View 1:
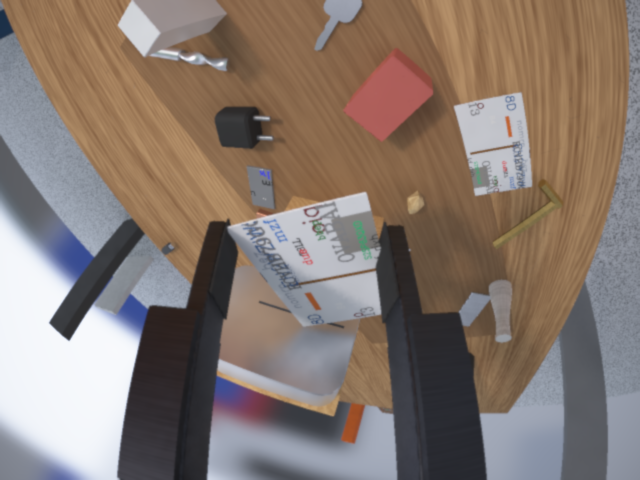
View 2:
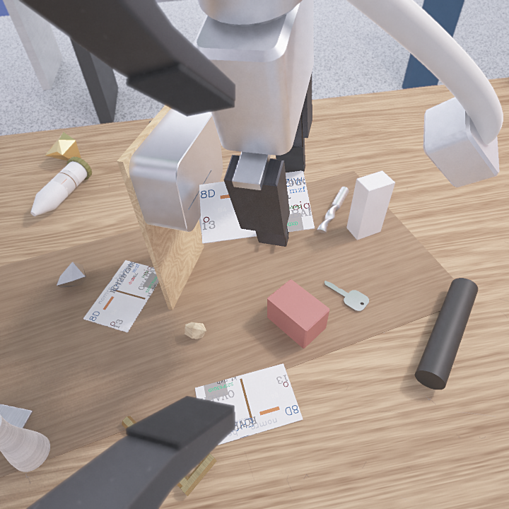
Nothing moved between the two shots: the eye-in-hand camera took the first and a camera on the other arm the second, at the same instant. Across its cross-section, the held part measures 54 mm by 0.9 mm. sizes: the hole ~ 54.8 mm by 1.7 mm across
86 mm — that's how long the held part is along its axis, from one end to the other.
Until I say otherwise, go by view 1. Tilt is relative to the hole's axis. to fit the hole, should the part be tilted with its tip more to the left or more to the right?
left
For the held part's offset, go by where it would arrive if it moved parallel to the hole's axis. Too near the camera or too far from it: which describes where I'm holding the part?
Too near the camera.
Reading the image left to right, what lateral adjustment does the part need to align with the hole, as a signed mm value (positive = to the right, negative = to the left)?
-28.0 mm
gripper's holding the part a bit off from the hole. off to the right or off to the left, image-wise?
to the right
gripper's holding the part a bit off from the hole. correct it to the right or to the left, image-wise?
to the left
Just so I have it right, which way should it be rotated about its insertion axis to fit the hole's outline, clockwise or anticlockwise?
Clockwise
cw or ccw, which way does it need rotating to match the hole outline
cw
